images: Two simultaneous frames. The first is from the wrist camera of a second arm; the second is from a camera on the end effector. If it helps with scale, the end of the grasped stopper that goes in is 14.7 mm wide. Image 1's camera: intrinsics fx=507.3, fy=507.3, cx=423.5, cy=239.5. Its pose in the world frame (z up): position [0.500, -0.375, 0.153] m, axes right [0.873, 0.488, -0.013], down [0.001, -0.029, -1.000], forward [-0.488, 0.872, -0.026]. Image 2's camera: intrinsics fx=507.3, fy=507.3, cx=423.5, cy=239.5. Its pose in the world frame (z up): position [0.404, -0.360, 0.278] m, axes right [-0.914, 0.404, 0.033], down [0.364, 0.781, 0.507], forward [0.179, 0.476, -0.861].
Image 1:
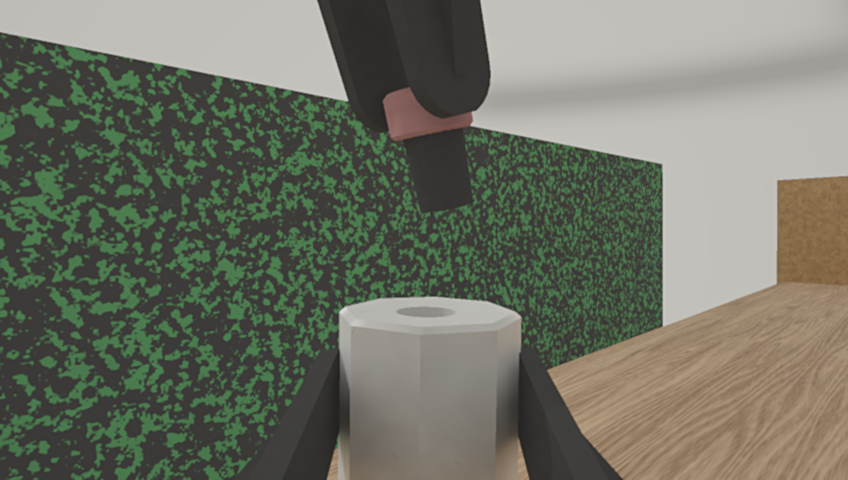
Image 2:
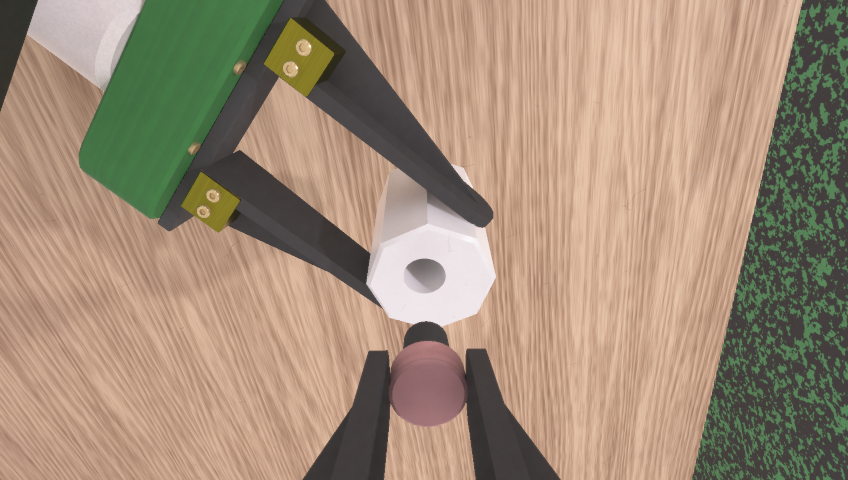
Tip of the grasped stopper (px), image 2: (425, 341)

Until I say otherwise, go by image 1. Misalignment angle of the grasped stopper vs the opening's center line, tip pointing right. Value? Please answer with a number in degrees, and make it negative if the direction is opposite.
12

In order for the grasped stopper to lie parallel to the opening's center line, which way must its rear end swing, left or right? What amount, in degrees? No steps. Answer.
Right, 12 degrees
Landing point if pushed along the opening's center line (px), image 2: (424, 290)
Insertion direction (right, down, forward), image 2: [-0.01, -0.52, 0.85]
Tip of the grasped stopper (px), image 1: (446, 206)

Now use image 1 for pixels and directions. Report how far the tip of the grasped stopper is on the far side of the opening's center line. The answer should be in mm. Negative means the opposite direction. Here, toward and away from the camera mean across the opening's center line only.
4.0

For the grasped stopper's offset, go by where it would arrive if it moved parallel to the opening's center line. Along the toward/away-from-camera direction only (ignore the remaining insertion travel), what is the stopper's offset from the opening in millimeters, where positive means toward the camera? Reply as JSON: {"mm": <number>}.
{"mm": -4.0}
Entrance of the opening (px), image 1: (426, 311)
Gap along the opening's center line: 26.0 mm
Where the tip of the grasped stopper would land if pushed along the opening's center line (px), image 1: (445, 309)

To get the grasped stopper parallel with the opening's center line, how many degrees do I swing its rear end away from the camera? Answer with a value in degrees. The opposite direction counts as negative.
9

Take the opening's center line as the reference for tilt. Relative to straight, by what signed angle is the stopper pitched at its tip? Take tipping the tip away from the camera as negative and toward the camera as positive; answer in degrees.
-9°

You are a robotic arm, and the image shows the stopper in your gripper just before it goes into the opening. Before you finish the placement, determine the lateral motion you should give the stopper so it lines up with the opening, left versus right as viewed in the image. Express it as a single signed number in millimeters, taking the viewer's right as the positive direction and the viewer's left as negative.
-4.7 mm

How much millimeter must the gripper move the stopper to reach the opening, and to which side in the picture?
4.7 mm to the left
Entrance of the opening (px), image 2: (424, 276)
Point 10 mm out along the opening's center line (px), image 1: (426, 271)
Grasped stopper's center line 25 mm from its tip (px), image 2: (428, 386)
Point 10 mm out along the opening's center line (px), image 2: (424, 293)
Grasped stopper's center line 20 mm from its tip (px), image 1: (431, 126)
